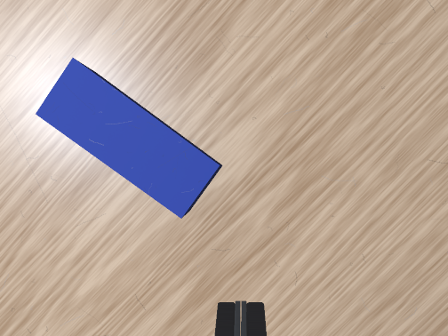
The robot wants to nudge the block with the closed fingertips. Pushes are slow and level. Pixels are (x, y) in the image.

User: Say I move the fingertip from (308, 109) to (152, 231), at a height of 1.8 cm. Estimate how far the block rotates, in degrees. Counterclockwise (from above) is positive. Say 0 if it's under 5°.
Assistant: -46
